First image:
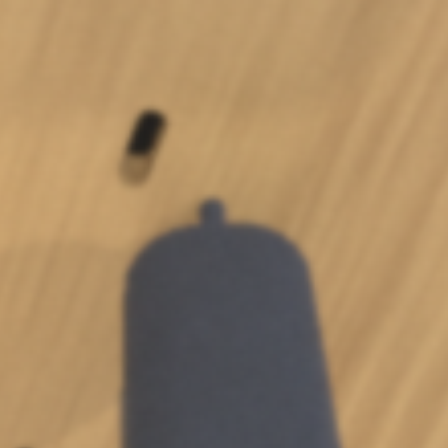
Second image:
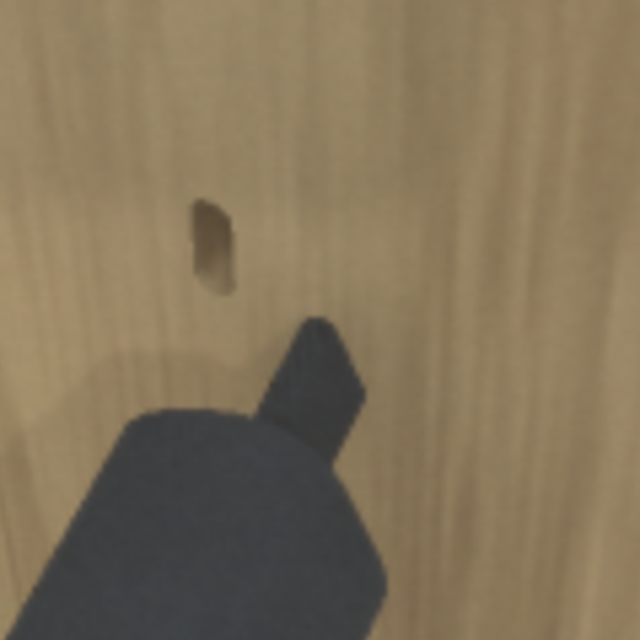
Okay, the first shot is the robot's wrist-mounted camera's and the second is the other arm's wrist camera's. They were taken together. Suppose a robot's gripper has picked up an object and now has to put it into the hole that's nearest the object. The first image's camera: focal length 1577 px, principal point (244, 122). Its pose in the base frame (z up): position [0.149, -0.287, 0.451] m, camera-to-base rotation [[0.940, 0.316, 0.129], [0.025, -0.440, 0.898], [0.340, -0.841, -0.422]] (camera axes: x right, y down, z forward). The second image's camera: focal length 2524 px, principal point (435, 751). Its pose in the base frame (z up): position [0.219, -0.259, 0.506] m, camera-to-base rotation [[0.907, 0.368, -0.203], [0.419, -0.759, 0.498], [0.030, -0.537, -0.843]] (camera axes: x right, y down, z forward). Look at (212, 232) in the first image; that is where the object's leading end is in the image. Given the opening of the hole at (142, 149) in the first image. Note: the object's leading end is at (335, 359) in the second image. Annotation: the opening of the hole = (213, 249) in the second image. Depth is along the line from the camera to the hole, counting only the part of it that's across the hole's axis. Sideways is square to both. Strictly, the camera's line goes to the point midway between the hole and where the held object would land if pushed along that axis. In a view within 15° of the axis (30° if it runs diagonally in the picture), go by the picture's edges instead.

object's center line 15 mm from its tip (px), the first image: (219, 324)
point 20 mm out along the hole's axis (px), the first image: (121, 262)
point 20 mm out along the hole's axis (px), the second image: (61, 465)
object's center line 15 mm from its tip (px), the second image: (249, 527)
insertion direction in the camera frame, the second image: [0.42, -0.76, 0.50]
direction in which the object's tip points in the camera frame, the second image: [0.34, -0.78, 0.52]
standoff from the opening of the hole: 0.3 mm
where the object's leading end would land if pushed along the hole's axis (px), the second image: (337, 356)
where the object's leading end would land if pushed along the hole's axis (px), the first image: (212, 231)
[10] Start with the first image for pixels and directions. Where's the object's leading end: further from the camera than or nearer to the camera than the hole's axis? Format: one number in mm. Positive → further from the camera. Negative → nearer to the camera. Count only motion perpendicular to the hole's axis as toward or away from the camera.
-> 7.7
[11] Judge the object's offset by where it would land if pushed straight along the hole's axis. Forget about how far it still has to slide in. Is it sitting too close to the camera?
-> No
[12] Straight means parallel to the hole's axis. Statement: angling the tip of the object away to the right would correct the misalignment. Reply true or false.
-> true
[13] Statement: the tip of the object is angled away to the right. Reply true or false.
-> false
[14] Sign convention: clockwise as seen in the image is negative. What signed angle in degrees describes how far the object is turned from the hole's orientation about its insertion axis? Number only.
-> 21
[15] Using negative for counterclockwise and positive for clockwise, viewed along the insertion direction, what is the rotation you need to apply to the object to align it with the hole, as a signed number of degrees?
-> +21°
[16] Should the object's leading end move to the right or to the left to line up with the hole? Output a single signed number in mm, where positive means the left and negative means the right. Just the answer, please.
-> 7.5
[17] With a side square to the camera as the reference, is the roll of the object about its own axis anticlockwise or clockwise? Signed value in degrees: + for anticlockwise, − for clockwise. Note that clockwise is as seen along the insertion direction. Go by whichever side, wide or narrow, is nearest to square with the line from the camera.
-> -2
